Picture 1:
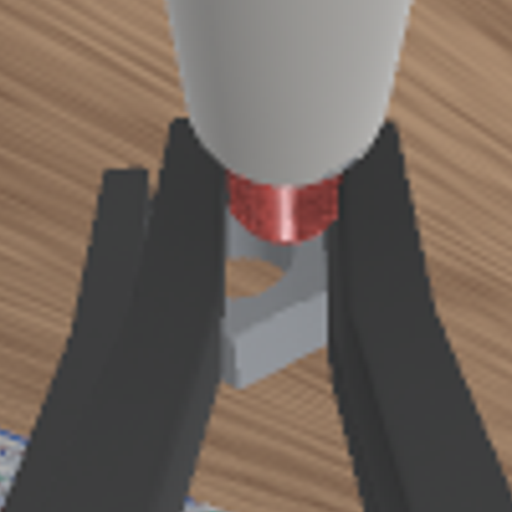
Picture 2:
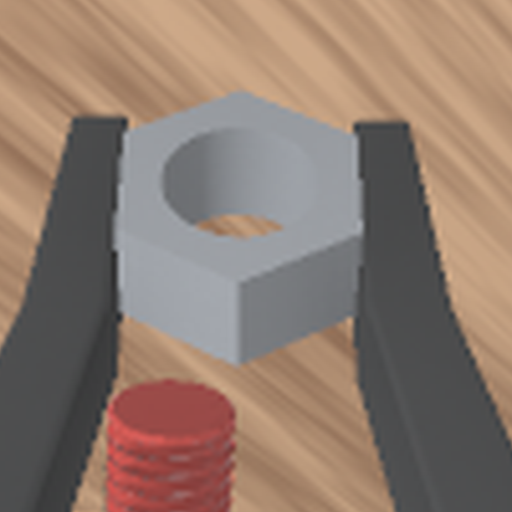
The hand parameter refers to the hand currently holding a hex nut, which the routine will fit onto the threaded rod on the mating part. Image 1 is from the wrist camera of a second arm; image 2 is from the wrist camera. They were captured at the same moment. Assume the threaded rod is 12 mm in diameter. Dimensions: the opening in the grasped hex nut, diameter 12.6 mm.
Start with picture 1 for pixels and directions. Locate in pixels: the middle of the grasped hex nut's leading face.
[235, 249]

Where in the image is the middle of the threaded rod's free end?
[285, 186]

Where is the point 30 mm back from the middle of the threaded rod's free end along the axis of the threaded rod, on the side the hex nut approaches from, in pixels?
[284, 250]

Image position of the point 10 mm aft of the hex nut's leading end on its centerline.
[240, 302]

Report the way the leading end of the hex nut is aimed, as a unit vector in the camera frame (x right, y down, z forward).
[-0.05, -0.61, -0.79]

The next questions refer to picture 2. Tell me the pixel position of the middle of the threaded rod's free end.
[172, 407]

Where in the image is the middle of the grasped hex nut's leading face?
[238, 267]

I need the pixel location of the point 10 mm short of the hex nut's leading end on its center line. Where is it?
[239, 182]

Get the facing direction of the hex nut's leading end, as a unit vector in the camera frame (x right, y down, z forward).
[-0.02, 0.69, 0.73]

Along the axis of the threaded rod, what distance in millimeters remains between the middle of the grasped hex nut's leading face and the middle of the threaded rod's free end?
15.2 mm

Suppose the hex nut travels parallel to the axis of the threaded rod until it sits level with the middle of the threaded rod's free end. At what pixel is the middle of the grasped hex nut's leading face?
[230, 425]

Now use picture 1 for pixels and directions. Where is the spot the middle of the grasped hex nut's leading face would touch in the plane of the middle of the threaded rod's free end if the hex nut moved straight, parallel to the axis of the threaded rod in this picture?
[230, 216]

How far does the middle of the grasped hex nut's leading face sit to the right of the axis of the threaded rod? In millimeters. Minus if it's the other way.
-5.3

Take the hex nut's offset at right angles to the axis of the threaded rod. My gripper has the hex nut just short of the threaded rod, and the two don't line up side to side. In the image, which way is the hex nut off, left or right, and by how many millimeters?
Left, 5.3 mm

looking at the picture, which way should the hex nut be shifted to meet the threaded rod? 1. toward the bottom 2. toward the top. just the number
2

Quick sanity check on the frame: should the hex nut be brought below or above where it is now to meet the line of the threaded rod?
Above

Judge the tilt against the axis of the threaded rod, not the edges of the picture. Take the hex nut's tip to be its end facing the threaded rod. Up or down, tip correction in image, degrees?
Down 24°

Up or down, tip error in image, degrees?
Up 24°
